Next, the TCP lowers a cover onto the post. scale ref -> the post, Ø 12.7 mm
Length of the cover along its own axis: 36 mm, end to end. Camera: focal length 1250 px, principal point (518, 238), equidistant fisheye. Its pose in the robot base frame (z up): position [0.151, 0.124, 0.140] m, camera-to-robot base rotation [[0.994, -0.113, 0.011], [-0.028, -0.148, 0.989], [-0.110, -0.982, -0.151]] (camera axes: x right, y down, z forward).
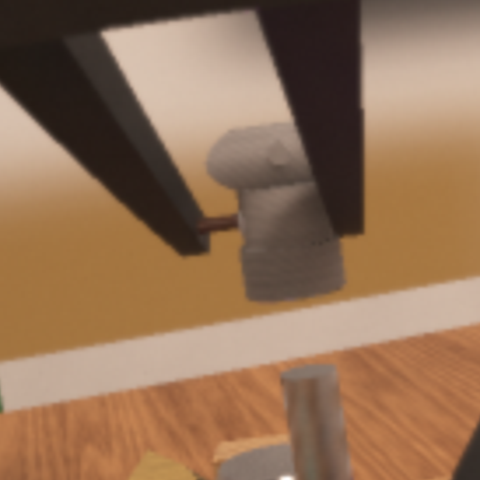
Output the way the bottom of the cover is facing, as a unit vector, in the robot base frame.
[0.00, 0.00, -1.00]

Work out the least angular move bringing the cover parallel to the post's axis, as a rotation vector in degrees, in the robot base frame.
[0, 0, 0]

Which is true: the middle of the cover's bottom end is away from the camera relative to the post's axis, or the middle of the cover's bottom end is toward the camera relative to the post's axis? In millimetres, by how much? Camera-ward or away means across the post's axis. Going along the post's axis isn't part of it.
Can't tell exactly from this view: somewhere between 12 mm toward and 2 mm away. I'd look again from closer, or from another side.

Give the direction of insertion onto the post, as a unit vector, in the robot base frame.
[0.00, 0.00, -1.00]

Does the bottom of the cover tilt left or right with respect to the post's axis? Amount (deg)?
0°

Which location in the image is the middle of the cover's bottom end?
(296, 291)

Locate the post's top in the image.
(308, 371)

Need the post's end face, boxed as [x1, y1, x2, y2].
[279, 363, 336, 379]

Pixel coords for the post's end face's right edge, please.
(336, 367)

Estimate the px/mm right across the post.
4.6

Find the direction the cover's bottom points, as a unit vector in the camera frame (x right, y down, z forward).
[0.11, 0.98, 0.15]

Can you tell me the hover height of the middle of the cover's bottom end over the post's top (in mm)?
18 mm

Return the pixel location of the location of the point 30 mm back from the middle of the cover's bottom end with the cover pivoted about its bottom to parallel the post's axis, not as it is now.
(277, 153)

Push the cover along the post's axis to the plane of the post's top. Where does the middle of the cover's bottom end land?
(308, 371)
